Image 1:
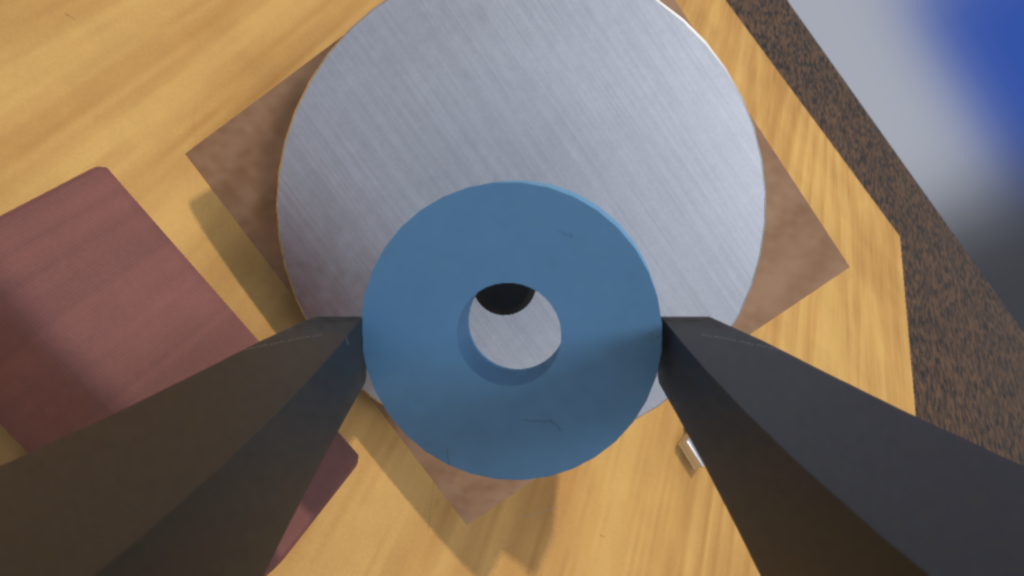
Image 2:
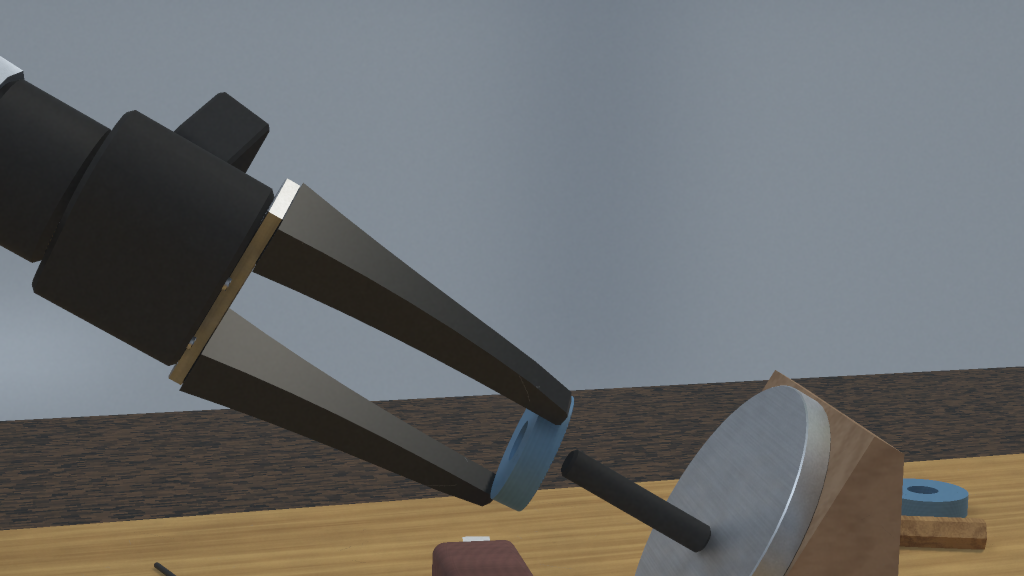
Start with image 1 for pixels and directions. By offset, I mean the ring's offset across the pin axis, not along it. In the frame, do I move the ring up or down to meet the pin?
up
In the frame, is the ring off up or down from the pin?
down
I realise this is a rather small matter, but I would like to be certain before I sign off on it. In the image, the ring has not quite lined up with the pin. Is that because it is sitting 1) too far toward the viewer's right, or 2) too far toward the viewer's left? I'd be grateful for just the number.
1
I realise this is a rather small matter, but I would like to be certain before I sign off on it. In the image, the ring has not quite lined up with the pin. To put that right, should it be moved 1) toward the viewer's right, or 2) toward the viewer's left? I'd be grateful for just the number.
2
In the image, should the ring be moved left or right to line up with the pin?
Left
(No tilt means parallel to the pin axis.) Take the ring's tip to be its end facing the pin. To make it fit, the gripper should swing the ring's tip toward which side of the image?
Left
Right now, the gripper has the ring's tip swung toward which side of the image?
Right
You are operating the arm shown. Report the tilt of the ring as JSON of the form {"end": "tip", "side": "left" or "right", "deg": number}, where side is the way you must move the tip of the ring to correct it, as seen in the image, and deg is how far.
{"end": "tip", "side": "left", "deg": 7}
